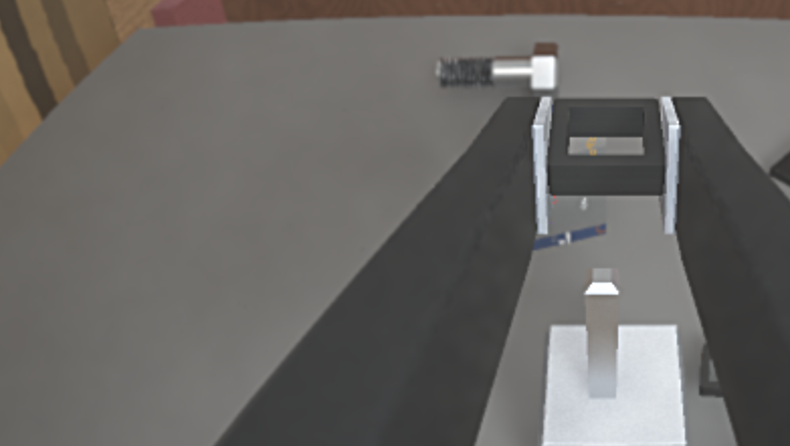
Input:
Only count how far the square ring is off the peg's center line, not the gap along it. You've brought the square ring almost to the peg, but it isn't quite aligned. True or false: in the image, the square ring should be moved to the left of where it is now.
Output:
True
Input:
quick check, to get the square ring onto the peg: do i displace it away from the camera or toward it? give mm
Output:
toward the camera, 1.3 mm
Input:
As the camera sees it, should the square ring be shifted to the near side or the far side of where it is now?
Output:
the near side
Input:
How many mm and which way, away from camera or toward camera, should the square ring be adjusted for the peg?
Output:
1.3 mm toward the camera.
